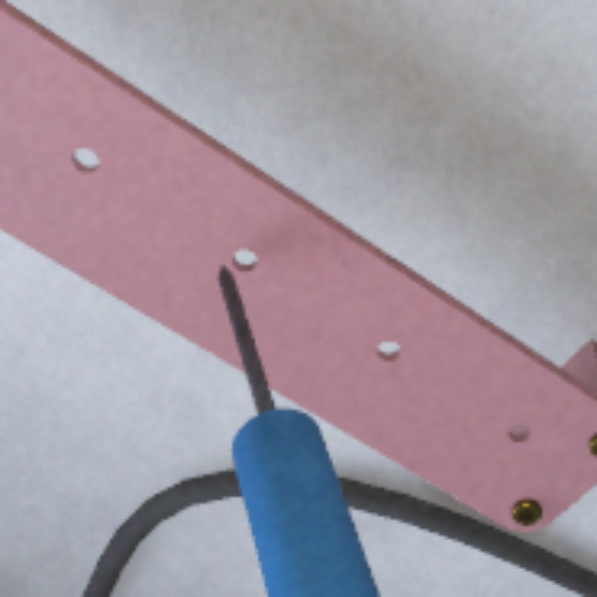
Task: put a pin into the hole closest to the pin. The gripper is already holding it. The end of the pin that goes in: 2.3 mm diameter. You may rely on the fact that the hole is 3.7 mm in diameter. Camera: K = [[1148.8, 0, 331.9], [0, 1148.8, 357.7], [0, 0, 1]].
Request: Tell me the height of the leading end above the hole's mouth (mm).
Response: 1 mm

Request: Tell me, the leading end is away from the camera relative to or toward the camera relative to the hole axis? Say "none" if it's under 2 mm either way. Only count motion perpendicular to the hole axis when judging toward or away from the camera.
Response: none

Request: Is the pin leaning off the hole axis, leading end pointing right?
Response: No

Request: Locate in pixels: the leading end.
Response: (222, 265)

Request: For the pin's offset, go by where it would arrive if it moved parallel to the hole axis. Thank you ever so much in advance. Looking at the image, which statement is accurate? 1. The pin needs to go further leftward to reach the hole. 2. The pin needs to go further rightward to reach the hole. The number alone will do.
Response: 2

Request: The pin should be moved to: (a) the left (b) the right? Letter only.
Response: b

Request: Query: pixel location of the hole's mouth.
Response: (244, 261)

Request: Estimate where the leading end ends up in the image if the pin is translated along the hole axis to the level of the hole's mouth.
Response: (223, 260)

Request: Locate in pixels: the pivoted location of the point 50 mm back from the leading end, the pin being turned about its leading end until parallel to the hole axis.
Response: (169, 509)

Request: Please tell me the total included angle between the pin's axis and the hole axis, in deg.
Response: 15°
